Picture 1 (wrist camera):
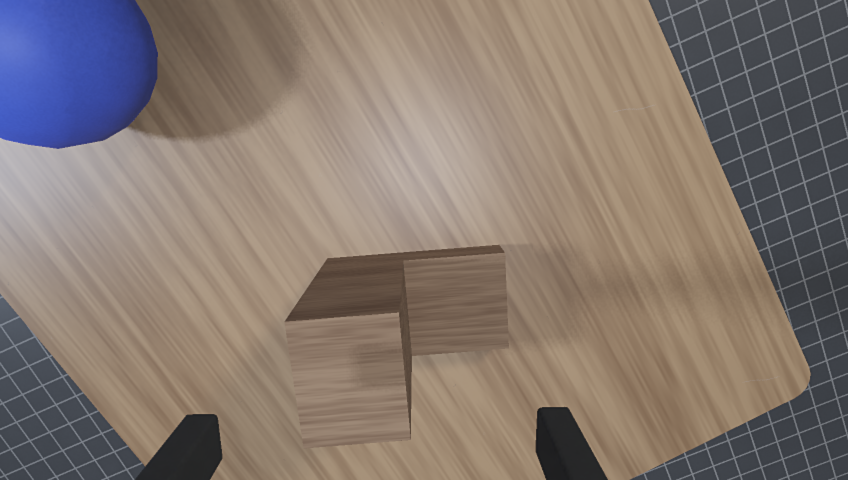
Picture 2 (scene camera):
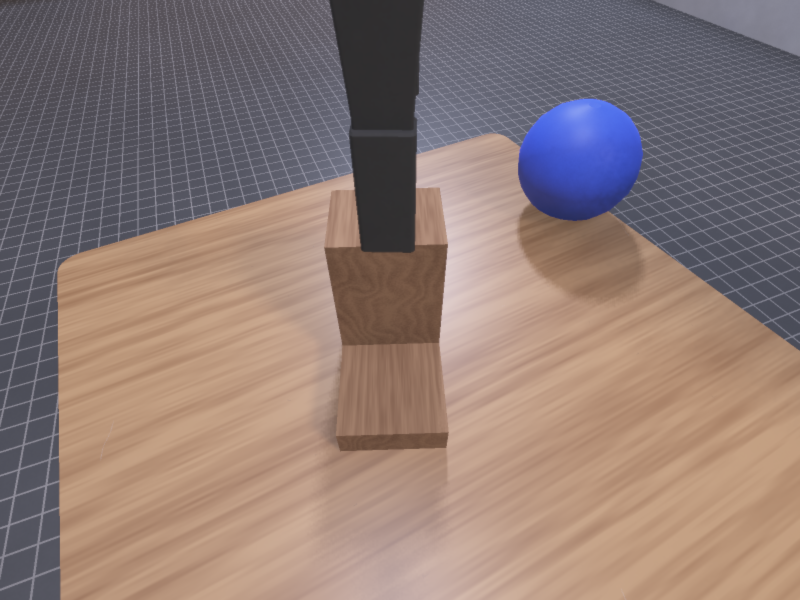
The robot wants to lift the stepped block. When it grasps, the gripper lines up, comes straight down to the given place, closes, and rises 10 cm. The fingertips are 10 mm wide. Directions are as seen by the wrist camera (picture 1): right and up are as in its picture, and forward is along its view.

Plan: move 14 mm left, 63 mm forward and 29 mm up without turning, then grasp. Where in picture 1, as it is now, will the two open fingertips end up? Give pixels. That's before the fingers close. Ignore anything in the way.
(253, 290) and (459, 287)

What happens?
It's held firmly, and lifts cleanly.

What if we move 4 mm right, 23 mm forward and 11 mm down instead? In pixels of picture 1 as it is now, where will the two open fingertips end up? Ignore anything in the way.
(269, 442) and (532, 437)

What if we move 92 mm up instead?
(221, 62) and (535, 60)

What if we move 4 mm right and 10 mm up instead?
(236, 398) and (551, 391)

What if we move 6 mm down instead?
(221, 460) and (535, 453)

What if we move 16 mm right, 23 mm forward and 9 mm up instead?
(307, 373) and (570, 368)

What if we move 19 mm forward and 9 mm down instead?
(249, 440) and (520, 434)
